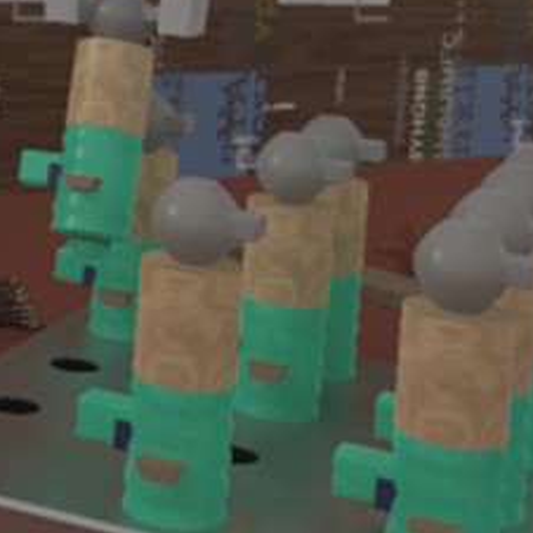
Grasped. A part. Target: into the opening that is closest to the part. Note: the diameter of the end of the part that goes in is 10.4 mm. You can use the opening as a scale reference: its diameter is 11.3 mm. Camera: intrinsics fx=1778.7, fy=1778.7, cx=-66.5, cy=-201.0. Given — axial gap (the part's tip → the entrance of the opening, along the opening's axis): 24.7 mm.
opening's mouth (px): (74, 365)
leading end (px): (87, 257)
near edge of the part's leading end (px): (87, 256)
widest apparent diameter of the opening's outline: 48 px
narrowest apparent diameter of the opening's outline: 13 px
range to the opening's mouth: 44.5 cm
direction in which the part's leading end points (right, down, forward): [-0.17, 0.93, -0.31]
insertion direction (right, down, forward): [-0.08, 1.00, -0.03]
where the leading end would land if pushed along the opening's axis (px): (79, 360)

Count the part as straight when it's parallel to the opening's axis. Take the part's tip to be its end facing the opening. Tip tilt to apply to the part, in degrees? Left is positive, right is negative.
-3.4°

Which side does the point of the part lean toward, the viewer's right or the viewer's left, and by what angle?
The viewer's left, 3.4°

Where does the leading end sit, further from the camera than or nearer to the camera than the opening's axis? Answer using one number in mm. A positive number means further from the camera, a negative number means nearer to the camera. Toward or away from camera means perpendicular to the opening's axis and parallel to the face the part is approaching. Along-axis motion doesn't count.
4.2

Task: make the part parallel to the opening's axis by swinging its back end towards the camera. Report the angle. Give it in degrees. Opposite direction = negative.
17.4
